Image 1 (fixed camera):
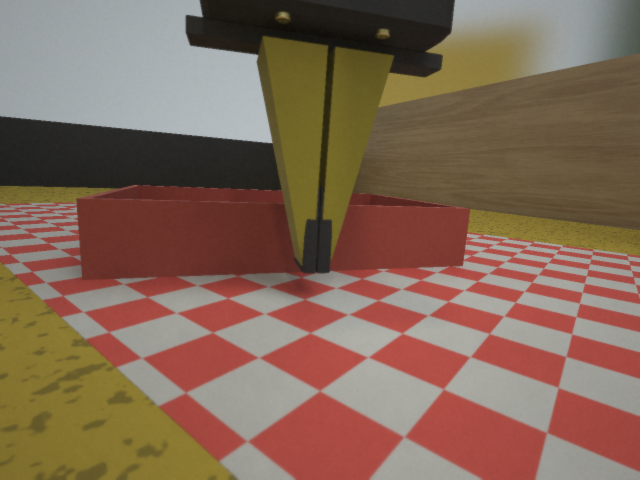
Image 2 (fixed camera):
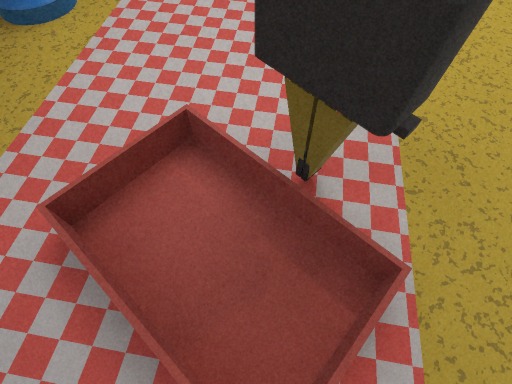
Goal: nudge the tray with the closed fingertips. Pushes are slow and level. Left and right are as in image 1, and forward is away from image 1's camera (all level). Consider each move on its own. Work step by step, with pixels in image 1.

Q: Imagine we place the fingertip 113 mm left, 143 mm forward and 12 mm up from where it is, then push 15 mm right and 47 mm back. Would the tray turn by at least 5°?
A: Center of mass: [280, 231]
Path: [177, 199] to [172, 205]
Looking along the push, its line passes 69 mm right of the center of mass.
Pushing on the right turns it counterclockwise.
Answer: Yes

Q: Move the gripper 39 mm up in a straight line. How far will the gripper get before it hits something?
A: Path of the gripper's tip: [311, 267] to [315, 171]
Height above the table: 11 mm to 50 mm
Nothing is in the way.
Answer: All the way

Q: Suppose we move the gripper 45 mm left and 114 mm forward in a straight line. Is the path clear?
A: Path of the gripper's tip: [311, 267] to [253, 224]
Height above the table: 11 mm to 11 mm
After 19 mm, a finger hits the tray at [274, 203].
Answer: No.
